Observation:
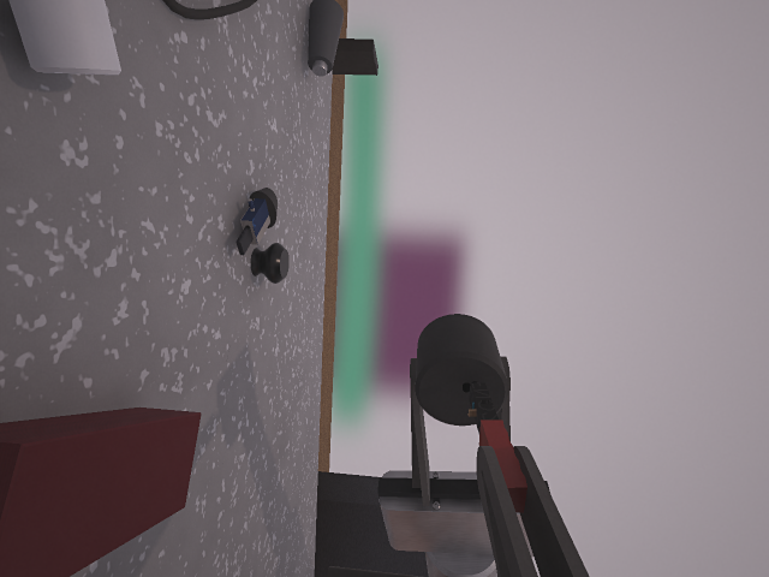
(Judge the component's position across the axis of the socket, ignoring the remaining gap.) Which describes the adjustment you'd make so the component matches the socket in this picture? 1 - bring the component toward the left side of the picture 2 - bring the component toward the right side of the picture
1
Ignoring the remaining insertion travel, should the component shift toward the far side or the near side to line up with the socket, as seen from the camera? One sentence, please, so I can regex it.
It should shift toward the far side.
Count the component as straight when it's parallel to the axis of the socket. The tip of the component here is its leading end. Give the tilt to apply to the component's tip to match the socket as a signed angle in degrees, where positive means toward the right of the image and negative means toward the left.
+6°
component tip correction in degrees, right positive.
6
